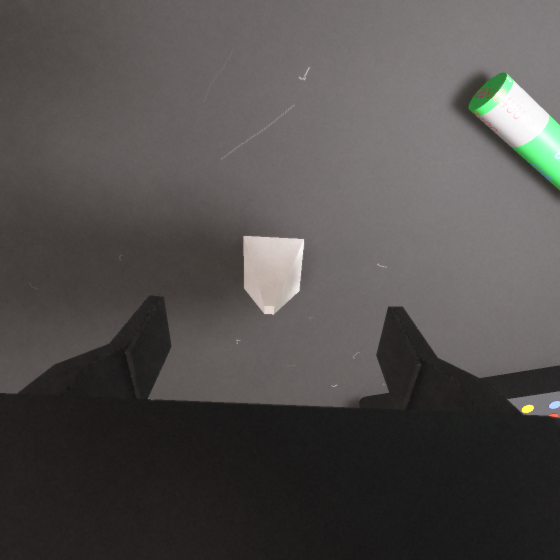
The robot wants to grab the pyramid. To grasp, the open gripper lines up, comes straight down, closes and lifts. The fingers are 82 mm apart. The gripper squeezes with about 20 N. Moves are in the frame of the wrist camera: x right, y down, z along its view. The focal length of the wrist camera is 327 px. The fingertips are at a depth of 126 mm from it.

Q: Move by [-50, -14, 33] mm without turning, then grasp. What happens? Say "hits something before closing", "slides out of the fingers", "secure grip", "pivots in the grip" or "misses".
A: hits something before closing
